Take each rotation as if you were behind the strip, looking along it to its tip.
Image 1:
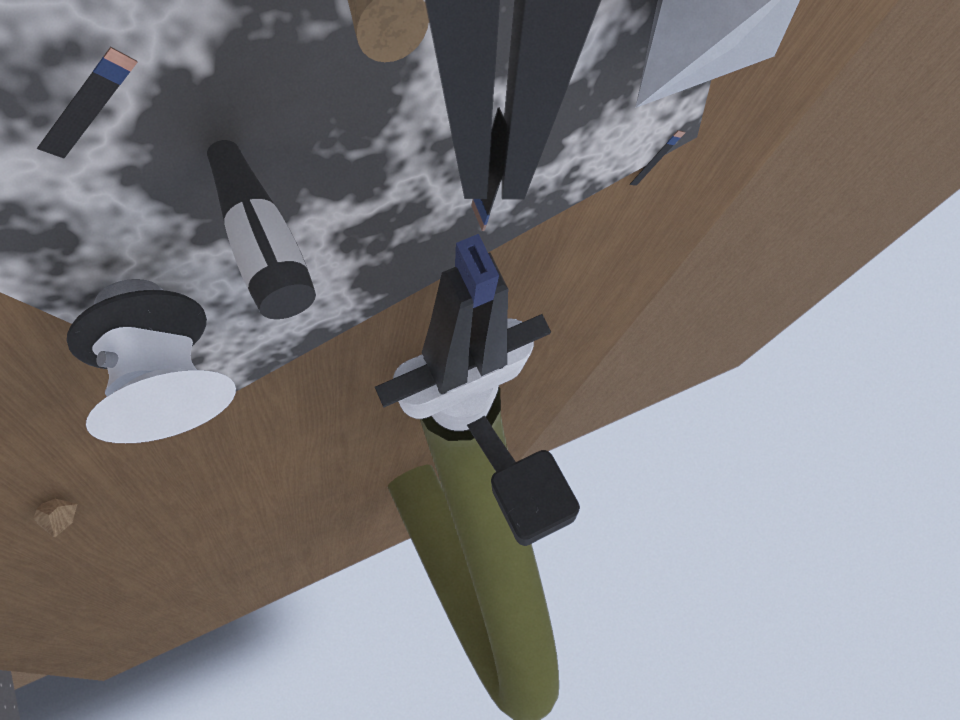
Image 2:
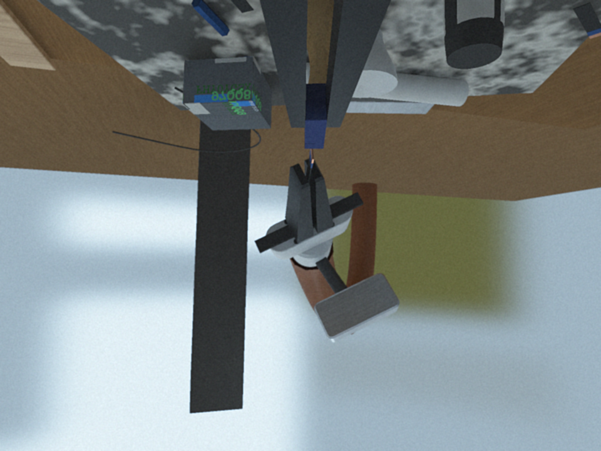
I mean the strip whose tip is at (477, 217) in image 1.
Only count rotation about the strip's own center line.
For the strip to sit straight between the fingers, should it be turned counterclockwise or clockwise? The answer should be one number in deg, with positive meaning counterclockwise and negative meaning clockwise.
-22
